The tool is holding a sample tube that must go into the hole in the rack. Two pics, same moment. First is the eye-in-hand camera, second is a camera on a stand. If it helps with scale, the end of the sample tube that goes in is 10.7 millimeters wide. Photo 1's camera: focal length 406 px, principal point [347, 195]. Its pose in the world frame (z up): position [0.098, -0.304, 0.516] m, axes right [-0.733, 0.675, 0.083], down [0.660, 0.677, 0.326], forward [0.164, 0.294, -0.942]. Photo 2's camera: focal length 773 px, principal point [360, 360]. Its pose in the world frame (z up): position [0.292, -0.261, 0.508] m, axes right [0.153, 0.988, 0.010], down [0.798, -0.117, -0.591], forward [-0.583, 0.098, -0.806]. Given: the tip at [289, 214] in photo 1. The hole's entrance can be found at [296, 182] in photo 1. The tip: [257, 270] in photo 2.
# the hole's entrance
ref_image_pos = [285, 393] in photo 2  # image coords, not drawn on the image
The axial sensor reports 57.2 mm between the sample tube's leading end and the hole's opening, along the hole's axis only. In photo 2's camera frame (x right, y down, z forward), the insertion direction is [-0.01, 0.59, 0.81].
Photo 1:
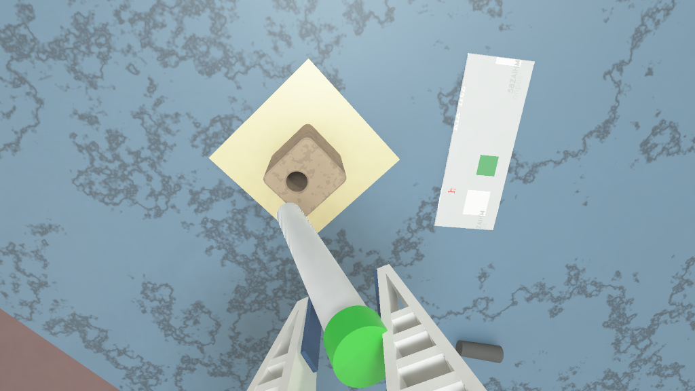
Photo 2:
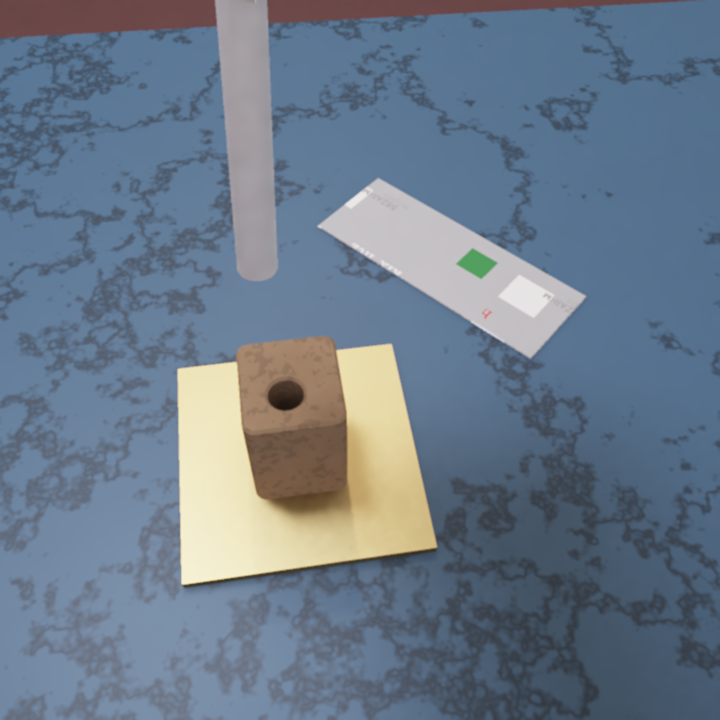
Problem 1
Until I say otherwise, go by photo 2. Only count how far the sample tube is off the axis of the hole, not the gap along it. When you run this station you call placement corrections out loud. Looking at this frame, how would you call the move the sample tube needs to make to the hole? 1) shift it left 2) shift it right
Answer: 2
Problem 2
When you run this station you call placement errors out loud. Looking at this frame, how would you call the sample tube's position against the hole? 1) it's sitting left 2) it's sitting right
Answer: 1
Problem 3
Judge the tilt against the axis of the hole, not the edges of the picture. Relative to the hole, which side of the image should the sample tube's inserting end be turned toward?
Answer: Right
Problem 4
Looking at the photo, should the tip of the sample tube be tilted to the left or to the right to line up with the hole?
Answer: To the right.
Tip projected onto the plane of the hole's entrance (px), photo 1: [294, 175]
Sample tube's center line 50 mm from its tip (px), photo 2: [246, 85]
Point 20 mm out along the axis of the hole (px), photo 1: [295, 193]
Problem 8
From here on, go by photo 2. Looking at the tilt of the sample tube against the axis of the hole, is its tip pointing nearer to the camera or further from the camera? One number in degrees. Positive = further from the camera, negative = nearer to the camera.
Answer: -12
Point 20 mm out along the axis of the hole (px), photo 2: [281, 357]
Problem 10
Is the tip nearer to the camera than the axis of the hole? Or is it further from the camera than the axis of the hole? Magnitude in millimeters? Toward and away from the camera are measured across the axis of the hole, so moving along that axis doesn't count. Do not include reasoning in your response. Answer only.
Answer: Further, 2 mm
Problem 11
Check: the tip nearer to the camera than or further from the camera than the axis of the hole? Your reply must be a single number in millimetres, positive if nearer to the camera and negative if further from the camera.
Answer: -2
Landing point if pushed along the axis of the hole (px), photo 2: [274, 390]
